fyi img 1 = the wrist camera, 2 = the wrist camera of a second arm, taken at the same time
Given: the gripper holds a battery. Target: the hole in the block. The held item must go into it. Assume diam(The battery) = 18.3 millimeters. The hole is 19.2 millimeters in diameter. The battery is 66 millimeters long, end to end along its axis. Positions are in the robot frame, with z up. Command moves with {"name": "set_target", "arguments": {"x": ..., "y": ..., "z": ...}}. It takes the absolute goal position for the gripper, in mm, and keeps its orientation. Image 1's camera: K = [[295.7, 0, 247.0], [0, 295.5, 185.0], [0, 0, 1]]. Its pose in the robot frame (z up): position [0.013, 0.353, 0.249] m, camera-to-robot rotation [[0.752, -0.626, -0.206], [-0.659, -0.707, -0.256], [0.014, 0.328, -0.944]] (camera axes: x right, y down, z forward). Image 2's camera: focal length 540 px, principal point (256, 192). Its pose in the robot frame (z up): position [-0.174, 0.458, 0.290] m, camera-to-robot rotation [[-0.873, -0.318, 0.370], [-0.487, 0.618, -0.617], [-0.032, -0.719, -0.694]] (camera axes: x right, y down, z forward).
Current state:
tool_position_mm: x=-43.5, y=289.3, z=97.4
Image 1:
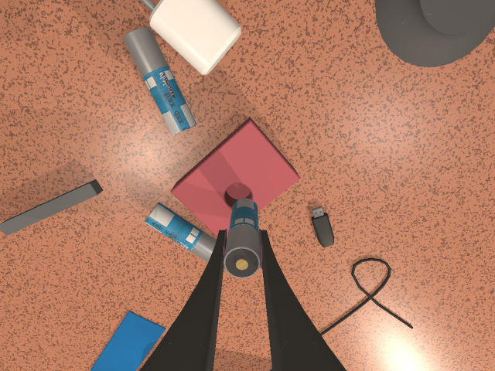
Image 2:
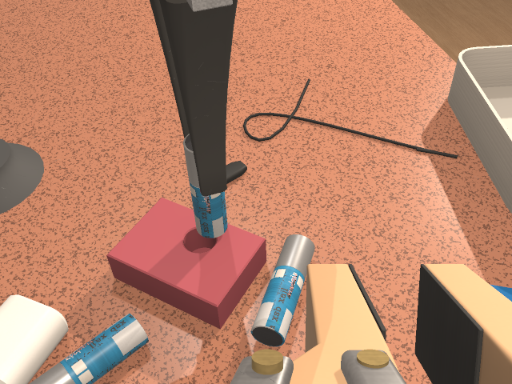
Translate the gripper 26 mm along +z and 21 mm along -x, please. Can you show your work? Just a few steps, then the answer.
Now at x=-43.5, y=289.3, z=97.4
Move by x=-21.0, y=0.0, z=26.0
x: -43.5 - 21.0 = -64.5
y: 289.3 + 0.0 = 289.3
z: 97.4 + 26.0 = 123.4
Answer: {"name": "set_target", "arguments": {"x": -64.5, "y": 289.3, "z": 123.4}}
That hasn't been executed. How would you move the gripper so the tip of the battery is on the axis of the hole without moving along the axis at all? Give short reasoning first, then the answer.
Now at x=-43.5, y=289.3, z=97.4
Move by x=2.4, y=9.8, z=0.0
x: -43.5 + 2.4 = -41.1
y: 289.3 + 9.8 = 299.1
z: 97.4 + 0.0 = 97.4
Answer: {"name": "set_target", "arguments": {"x": -41.1, "y": 299.1, "z": 97.4}}
